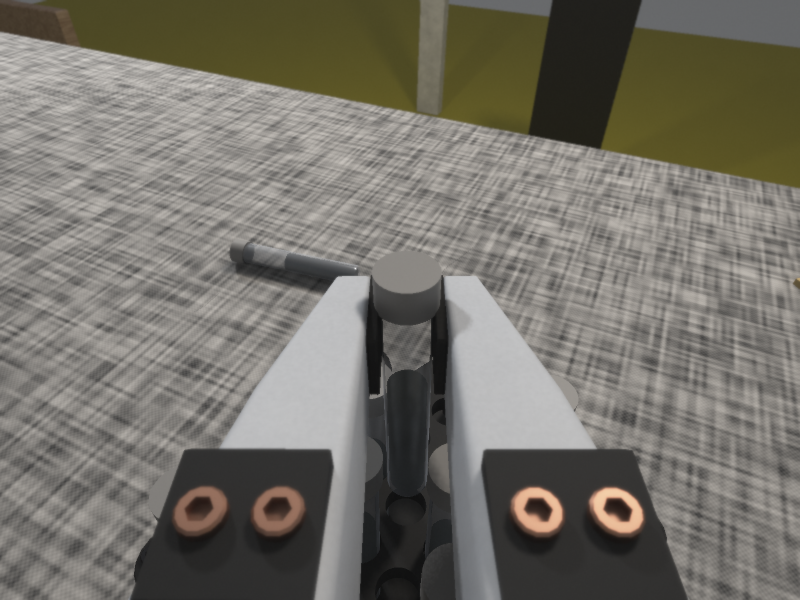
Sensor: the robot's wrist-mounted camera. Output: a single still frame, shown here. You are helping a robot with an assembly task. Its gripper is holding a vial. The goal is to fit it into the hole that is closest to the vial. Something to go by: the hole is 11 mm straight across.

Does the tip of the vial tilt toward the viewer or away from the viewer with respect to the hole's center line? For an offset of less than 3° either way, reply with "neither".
neither
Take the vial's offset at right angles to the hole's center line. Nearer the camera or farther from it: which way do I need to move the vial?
Nearer the camera.
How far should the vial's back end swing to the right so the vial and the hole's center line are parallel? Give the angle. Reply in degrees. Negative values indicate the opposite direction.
1
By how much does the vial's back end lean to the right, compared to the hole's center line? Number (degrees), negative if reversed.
-1
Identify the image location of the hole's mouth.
(405, 505)
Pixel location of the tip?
(407, 480)
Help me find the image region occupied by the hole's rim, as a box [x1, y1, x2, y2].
[385, 486, 426, 525]
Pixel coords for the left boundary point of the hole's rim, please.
(385, 504)
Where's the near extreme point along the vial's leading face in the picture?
(406, 496)
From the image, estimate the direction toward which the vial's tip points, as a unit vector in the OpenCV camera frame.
[0.01, 0.76, 0.65]
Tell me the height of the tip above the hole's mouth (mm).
10.3 mm
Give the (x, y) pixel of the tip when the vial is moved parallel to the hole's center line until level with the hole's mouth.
(406, 500)
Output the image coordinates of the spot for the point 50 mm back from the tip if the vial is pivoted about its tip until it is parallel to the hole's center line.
(413, 344)
